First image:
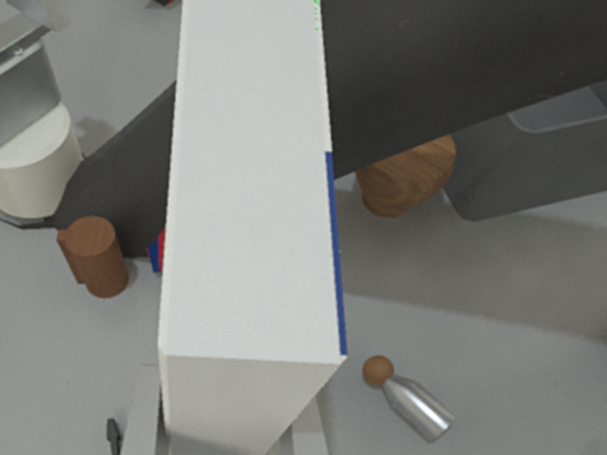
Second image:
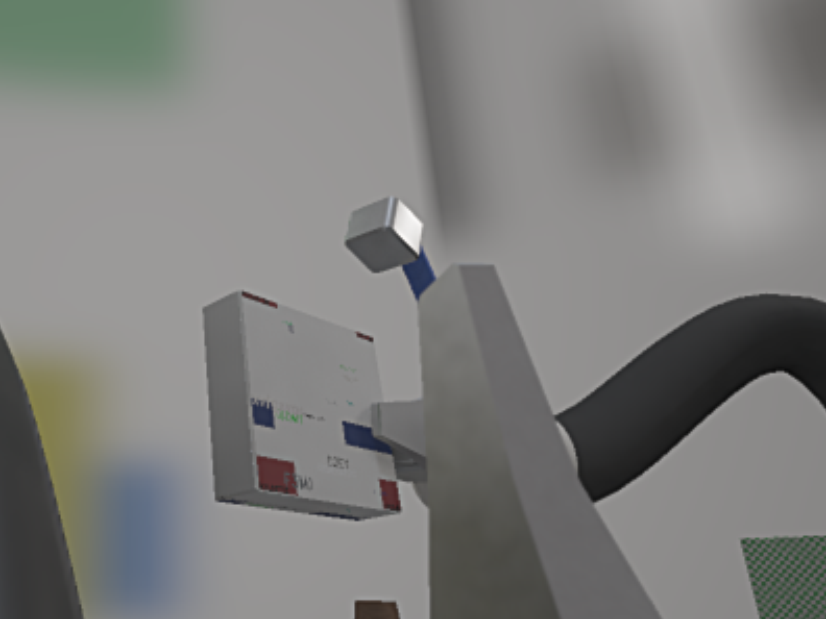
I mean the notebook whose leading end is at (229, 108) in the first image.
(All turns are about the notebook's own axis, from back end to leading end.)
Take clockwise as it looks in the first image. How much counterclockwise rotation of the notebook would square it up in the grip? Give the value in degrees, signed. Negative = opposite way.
5
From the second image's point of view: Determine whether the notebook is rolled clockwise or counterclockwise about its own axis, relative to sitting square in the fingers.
Counterclockwise
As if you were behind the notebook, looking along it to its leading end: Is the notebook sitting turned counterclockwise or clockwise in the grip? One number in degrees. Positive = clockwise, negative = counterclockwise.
5
